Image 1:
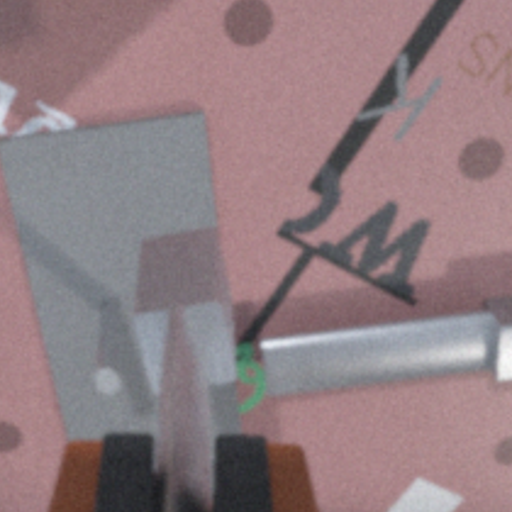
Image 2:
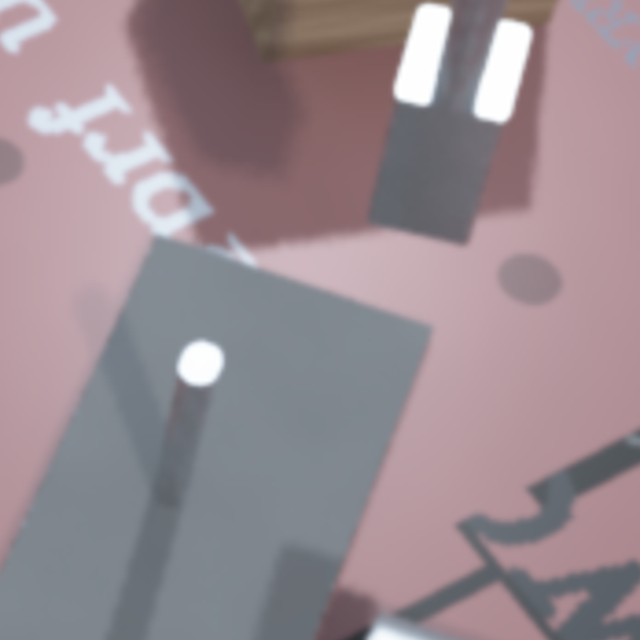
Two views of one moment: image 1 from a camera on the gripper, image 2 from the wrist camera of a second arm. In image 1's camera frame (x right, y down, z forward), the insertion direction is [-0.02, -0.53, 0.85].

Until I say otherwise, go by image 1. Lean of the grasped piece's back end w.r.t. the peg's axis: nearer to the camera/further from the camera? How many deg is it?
further, 2°
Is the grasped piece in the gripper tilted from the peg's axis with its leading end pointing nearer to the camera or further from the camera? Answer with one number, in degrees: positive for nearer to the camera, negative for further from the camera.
2
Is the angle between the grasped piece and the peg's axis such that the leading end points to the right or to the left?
right
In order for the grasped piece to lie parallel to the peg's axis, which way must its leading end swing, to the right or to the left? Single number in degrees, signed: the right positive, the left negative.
-2
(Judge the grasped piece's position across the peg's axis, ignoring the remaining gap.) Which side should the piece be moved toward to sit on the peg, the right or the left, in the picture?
left
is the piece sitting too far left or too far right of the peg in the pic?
too far right
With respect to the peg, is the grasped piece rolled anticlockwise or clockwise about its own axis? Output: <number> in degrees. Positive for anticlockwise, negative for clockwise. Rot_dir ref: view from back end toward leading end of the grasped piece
5
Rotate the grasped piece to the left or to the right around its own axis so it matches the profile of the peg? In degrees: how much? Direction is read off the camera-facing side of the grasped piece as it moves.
right, 5°
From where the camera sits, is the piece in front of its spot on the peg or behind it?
in front
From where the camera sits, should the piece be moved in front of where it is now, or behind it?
behind
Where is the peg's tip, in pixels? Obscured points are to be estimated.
[107, 381]
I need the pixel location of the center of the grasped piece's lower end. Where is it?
[186, 269]
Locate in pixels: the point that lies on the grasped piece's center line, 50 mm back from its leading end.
[183, 492]
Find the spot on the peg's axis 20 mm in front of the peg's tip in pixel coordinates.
[102, 450]
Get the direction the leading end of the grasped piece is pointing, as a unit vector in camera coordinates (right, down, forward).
[0.02, -0.56, 0.83]
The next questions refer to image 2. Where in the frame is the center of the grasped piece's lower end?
[428, 192]
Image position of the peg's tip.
[200, 363]
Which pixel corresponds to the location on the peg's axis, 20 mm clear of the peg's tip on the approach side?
[227, 254]
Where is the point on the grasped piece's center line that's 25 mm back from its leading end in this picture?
[468, 41]
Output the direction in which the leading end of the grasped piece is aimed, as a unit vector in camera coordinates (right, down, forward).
[0.03, 0.45, 0.89]
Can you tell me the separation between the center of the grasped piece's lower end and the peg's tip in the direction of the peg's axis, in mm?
10.4 mm
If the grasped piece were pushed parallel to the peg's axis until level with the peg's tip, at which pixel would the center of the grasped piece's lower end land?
[408, 249]
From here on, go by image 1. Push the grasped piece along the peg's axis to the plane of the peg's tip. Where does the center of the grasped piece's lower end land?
[184, 240]
